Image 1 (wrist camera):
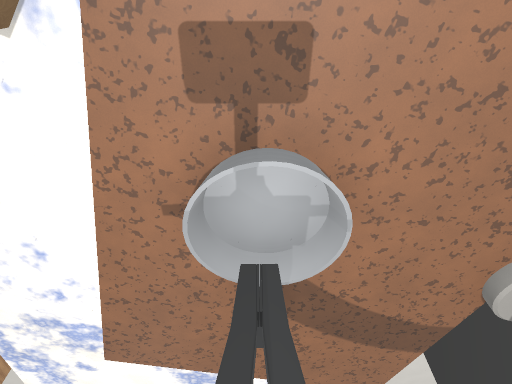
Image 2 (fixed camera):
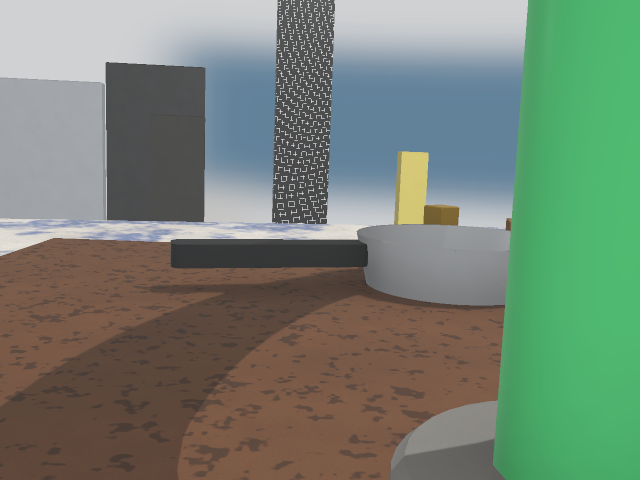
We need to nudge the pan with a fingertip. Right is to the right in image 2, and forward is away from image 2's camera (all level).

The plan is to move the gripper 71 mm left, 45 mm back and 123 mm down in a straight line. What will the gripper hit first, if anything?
The pan
